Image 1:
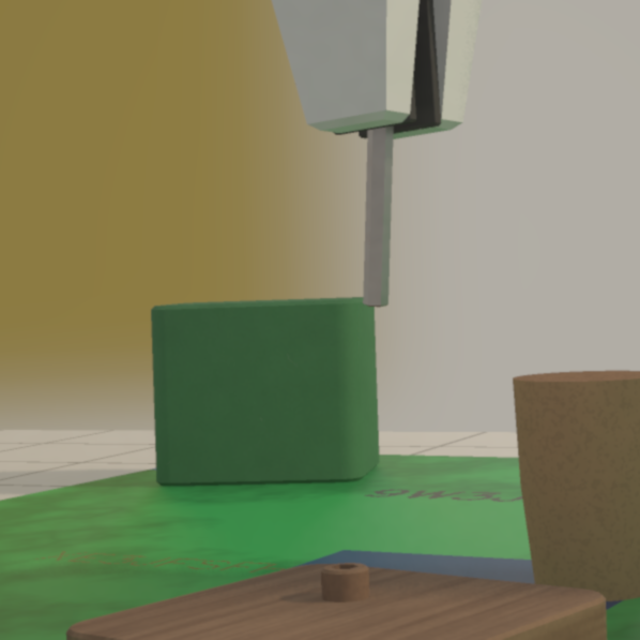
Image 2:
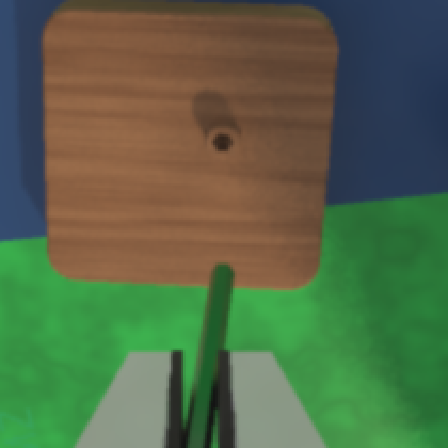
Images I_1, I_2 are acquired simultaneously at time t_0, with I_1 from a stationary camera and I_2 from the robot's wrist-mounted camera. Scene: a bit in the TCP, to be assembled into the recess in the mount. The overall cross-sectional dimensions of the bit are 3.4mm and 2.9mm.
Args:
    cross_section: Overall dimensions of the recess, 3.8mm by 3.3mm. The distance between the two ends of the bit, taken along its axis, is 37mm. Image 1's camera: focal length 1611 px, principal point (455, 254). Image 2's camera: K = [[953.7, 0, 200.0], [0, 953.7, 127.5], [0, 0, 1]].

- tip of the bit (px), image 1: (375, 305)
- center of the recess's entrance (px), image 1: (344, 566)
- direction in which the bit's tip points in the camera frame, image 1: [-0.03, 0.99, 0.13]
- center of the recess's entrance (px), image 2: (222, 142)
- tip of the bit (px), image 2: (223, 271)
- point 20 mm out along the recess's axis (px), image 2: (221, 188)
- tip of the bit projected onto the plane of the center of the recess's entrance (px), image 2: (225, 175)
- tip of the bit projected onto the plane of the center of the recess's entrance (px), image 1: (384, 569)

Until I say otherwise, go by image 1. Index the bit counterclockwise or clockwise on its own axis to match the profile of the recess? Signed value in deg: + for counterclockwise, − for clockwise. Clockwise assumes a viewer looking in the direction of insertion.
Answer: -1.9

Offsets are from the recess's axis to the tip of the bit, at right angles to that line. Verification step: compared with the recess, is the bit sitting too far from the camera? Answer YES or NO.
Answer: NO

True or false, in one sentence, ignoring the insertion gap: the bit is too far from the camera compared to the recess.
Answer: False, it is not too far from the camera.

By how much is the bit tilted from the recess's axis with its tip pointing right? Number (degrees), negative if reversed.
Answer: -3.4

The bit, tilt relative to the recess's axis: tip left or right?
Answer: left

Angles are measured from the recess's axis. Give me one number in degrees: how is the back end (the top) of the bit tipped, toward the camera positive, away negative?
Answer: +8.1°

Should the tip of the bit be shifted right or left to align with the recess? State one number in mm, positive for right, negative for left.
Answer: -5.3

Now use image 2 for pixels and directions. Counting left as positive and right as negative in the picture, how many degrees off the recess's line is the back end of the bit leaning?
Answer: 4.2°
